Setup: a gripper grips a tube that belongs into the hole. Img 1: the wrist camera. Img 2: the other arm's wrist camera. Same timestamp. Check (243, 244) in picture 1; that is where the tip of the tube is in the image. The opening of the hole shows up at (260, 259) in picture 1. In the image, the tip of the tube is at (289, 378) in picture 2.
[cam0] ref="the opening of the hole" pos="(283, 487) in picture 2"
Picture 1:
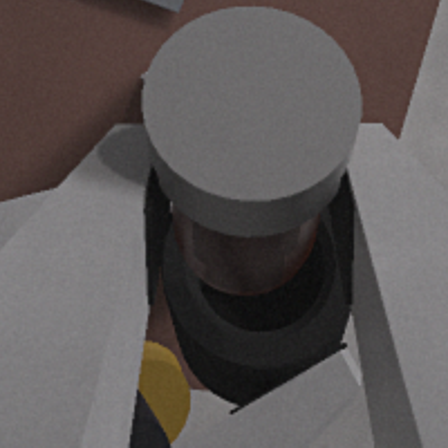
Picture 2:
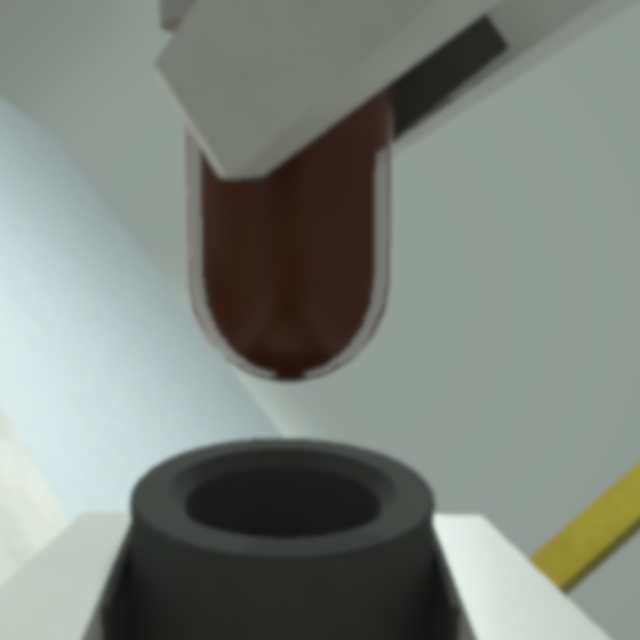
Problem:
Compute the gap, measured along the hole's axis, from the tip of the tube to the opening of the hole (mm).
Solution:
15
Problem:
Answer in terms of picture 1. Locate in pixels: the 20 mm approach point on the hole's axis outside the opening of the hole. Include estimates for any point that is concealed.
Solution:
(261, 222)
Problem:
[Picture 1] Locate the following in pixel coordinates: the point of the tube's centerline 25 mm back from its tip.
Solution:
(247, 183)
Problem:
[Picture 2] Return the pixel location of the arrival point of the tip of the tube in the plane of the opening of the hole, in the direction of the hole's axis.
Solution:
(287, 499)
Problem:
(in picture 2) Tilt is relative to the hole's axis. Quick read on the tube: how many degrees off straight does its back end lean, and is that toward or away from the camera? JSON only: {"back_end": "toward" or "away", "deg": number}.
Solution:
{"back_end": "away", "deg": 2}
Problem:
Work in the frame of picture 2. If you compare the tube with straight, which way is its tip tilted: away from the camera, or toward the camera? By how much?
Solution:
Toward the camera, 2 degrees
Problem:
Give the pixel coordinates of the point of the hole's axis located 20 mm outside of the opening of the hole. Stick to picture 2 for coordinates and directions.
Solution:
(285, 334)
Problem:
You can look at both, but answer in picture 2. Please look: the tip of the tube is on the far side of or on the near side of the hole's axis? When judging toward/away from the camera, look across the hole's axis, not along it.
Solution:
Near side
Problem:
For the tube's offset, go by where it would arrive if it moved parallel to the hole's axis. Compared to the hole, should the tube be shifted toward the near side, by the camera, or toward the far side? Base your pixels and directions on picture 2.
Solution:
Toward the far side, 4 mm.
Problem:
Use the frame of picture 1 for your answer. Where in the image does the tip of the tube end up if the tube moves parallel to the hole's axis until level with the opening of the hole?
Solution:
(244, 271)
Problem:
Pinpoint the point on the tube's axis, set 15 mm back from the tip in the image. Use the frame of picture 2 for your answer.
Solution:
(288, 253)
